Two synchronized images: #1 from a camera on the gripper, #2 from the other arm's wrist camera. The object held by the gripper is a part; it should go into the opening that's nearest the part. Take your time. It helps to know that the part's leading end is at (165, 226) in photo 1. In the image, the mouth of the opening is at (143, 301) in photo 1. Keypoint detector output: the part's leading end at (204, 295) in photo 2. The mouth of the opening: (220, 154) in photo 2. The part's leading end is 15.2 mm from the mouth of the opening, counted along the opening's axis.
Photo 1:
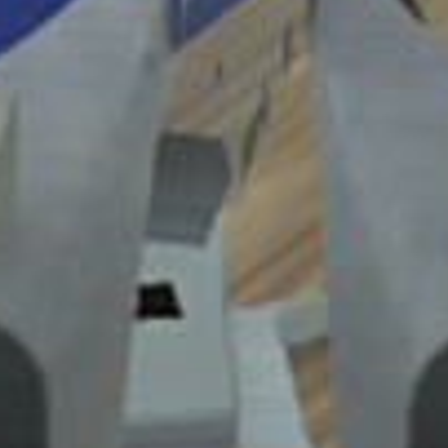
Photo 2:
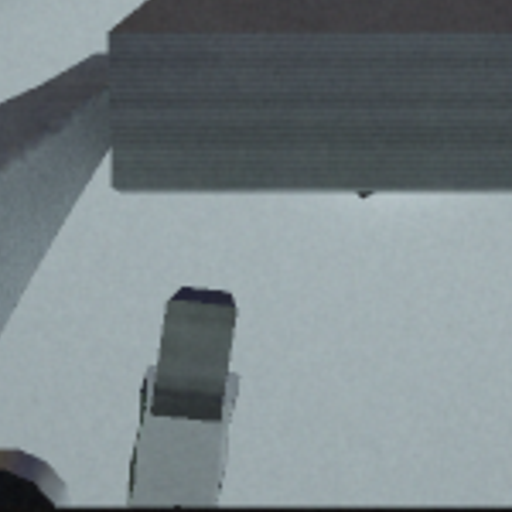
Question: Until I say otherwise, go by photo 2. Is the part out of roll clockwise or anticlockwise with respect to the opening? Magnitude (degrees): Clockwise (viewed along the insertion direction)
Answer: Clockwise, 5 degrees
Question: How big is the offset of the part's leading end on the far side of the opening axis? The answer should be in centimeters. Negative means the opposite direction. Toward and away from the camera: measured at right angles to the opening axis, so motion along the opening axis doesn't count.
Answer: -0.02
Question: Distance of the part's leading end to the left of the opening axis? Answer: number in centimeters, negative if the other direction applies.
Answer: 0.20
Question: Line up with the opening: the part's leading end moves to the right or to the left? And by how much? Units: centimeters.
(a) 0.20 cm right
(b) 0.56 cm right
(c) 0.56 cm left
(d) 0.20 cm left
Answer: a
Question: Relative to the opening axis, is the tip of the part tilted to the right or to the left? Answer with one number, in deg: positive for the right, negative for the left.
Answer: 9
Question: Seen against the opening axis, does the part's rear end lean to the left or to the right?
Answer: Left
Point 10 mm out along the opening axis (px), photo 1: (144, 250)
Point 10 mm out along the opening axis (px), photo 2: (222, 246)
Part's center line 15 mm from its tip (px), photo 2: (184, 429)
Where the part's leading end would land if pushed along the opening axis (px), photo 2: (201, 156)
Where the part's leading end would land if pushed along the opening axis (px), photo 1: (163, 306)
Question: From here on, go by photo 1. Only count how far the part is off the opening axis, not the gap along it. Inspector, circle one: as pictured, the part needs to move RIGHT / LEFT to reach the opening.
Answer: Left
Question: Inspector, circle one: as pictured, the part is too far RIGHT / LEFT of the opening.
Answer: Right
